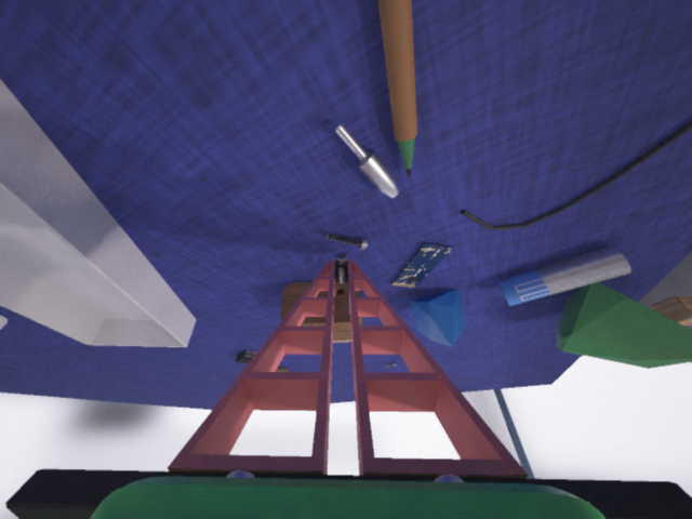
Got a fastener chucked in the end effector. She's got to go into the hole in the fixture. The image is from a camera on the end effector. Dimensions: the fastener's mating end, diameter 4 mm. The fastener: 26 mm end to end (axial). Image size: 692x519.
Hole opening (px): (340, 290)
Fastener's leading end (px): (341, 281)
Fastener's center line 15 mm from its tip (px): (341, 267)
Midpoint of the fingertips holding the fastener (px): (341, 263)
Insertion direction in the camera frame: [0.06, 0.59, 0.81]
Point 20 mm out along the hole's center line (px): (339, 277)
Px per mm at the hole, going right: 1.3
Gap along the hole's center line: 21.6 mm
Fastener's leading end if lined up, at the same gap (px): (339, 275)

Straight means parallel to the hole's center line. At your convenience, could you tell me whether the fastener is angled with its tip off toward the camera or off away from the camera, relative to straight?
Toward

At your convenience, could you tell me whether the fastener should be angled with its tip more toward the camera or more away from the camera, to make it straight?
Away

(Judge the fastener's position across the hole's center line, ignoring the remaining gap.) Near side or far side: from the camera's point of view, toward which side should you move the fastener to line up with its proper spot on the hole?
Far side

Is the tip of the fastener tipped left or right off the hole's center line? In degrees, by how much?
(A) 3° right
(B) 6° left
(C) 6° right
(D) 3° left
D

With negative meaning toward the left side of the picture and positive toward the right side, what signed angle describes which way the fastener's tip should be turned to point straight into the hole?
+3°
